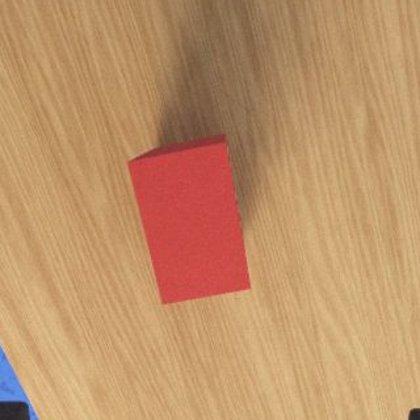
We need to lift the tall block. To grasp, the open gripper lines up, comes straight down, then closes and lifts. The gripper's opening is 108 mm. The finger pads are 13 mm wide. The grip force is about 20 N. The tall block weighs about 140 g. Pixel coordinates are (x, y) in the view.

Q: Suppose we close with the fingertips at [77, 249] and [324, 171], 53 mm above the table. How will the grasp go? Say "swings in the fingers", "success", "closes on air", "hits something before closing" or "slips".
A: success
